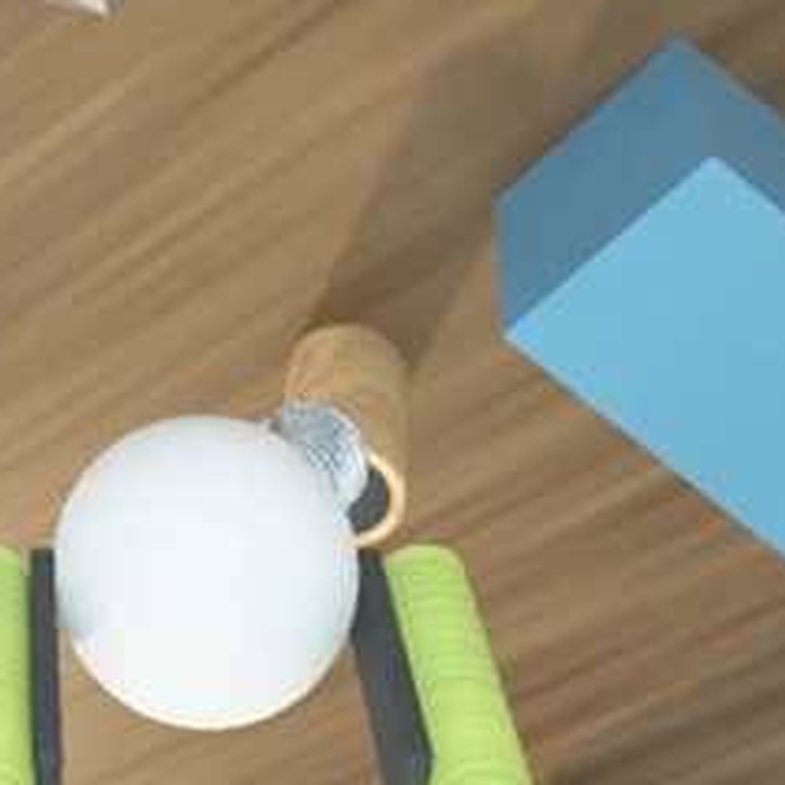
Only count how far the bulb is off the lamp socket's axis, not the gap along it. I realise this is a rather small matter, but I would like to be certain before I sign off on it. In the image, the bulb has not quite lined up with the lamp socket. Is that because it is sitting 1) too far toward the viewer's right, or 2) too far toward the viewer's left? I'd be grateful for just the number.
2
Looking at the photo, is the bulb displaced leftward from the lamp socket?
Yes
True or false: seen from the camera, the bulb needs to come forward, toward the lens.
False
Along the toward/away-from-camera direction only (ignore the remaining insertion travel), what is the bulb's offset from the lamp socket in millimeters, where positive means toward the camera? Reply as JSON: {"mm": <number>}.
{"mm": 25.9}
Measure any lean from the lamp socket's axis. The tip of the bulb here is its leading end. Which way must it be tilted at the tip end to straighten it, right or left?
left
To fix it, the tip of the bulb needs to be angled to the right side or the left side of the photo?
It needs to be angled to the left side.
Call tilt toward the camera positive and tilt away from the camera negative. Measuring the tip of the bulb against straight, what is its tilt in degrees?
-11.3°
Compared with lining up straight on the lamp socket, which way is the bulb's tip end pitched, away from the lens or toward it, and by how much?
Away from the lens, 11.3°
